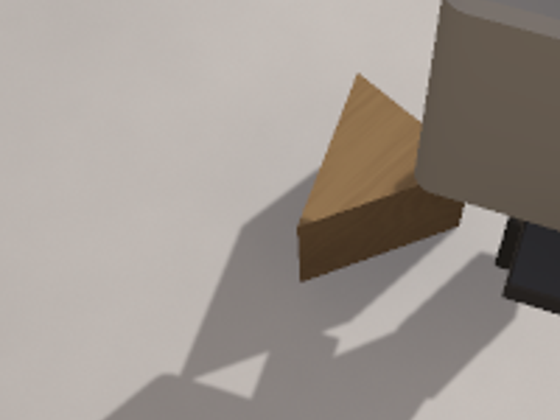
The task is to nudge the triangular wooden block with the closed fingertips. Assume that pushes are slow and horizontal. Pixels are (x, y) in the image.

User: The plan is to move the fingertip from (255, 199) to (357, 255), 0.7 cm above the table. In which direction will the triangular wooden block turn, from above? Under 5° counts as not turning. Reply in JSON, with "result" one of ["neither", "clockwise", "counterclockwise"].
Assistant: {"result": "counterclockwise"}
